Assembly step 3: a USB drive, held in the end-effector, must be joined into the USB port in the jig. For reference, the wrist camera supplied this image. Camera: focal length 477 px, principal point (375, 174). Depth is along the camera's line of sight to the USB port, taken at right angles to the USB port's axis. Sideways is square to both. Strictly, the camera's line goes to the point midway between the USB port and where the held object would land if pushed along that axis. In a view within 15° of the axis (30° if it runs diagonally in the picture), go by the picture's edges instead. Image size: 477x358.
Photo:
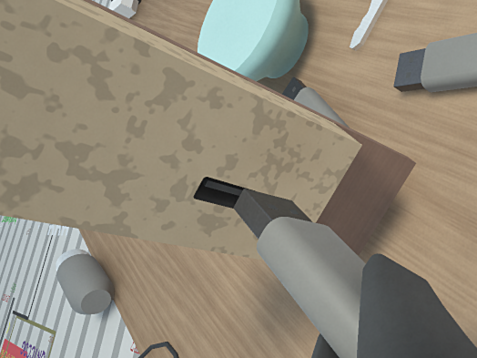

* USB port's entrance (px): (226, 194)
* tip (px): (263, 203)
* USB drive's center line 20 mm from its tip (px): (318, 265)
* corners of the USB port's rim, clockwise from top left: (204, 175), (258, 191), (246, 212), (192, 198)
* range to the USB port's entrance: 10.2 cm
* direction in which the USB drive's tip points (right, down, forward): [-0.61, -0.47, 0.64]
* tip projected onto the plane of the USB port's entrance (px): (245, 181)
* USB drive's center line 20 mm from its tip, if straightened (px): (312, 265)
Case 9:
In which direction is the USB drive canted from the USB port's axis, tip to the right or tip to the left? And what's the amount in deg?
2.0° left
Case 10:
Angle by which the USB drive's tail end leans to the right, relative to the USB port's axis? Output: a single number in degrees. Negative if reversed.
2.0
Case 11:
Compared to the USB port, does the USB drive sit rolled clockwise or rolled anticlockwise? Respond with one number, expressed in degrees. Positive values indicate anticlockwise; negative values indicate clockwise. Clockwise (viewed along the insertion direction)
0.6
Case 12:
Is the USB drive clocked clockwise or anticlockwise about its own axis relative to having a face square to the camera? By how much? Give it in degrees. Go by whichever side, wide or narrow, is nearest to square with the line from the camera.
27.2° anticlockwise
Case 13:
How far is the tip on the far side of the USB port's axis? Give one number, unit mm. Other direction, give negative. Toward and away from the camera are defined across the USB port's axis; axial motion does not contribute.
-0.1
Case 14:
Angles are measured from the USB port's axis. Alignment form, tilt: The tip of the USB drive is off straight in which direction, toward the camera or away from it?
The tip is off straight by 2.6° toward the camera.
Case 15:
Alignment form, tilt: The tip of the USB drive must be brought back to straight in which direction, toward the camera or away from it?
The tip must be brought back 2.6° away from the camera.
